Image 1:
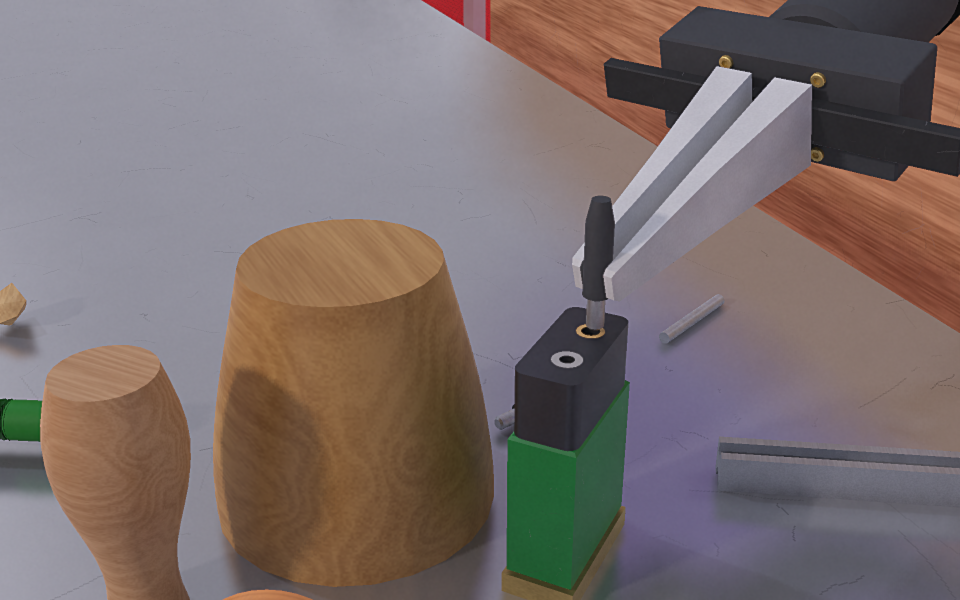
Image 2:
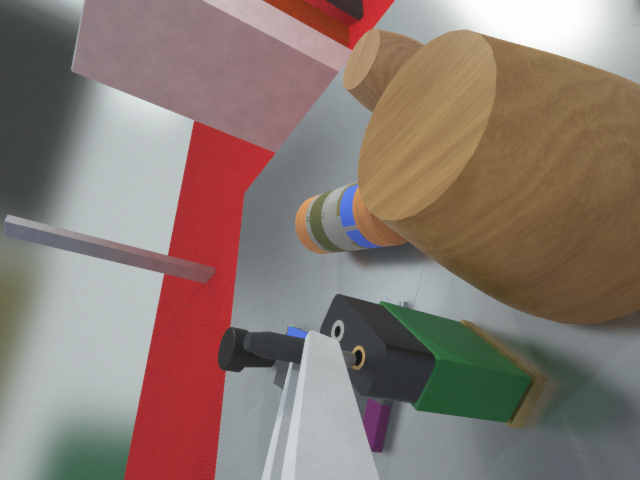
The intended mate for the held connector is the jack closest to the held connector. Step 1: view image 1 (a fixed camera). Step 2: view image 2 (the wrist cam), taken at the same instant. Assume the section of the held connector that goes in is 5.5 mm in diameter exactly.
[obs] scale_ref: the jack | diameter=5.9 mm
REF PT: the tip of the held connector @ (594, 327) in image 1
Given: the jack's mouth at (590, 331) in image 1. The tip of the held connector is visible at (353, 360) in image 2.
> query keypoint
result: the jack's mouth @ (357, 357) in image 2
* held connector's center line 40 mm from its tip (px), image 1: (601, 203)
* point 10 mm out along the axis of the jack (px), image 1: (591, 301)
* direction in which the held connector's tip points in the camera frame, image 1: [0.00, 0.89, 0.45]
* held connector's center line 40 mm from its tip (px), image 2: (251, 341)
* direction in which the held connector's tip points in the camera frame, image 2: [0.85, 0.27, 0.46]
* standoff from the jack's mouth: 0.15 cm
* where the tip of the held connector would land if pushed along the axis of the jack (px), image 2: (356, 361)
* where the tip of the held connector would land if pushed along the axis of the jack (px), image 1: (594, 331)
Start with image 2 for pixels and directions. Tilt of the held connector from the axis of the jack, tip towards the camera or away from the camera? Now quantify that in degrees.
away, 0.4°
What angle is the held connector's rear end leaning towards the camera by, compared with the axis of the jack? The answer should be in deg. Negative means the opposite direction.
0.4
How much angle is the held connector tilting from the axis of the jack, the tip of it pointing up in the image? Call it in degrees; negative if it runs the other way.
0.1
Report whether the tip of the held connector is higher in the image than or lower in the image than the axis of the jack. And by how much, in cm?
lower, 0.12 cm
